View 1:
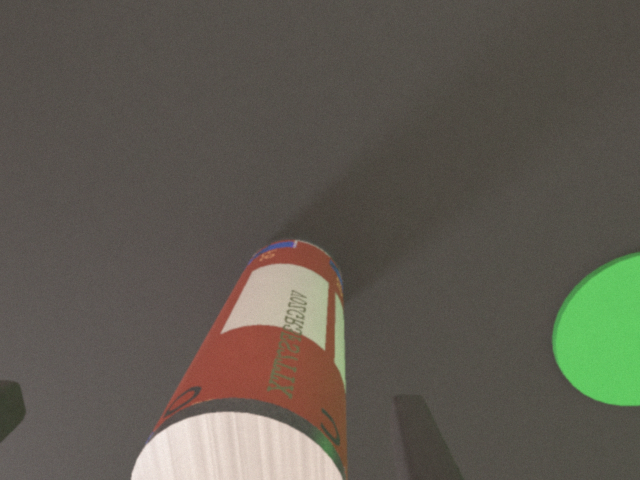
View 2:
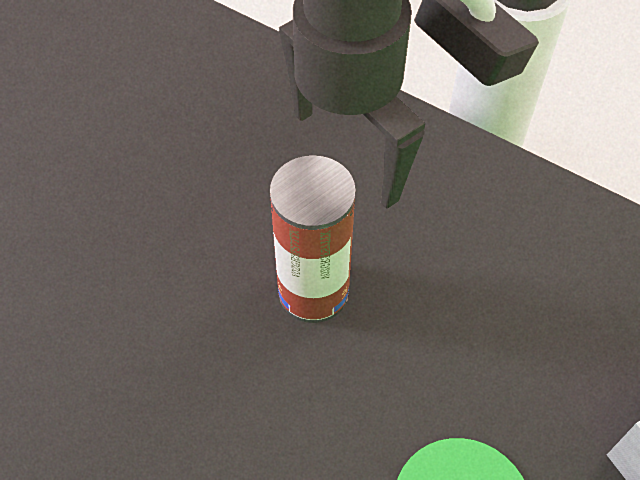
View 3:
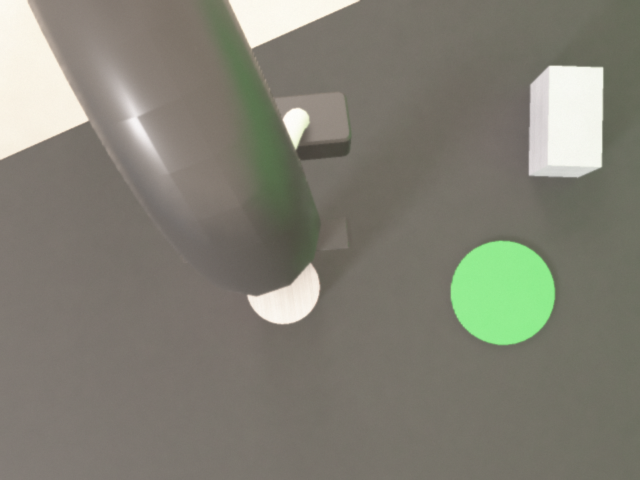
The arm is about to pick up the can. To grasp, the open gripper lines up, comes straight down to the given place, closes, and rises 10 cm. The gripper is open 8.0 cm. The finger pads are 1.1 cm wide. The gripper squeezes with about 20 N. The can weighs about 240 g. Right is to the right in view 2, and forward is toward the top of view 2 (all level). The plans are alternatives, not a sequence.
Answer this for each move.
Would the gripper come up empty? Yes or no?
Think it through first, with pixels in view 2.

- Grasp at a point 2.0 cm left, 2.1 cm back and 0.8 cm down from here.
Open fingertips: [275, 150] and [354, 233]
Their height above the table: 12.9 cm
Way in: clear.
The fingers overlap it by 0.5 cm from their tips.
Width at the pads: 5.2 cm
Once gripped, the pads press on it head-on.
Weight: about 240 g
Center of mass: [313, 245], 0.1 cm horizontally from the middle of where it's gripped
The pads can hold that.
Answer: No

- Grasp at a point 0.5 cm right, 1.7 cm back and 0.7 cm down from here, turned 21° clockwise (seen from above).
Open fingertips: [335, 137] and [374, 237]
Their height above the table: 13.0 cm
Way in: clear.
The fingers overlap it by 0.4 cm from their tips.
They meet a corner or a slope.
That's too steep for friction to hold.
Answer: Yes
